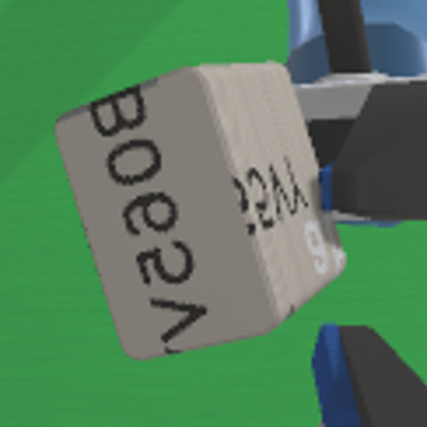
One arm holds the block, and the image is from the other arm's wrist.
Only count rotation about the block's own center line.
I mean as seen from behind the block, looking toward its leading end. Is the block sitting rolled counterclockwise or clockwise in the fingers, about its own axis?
clockwise
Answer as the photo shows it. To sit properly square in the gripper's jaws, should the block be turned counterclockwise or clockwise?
clockwise
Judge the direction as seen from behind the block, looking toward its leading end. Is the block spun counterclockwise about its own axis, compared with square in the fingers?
no
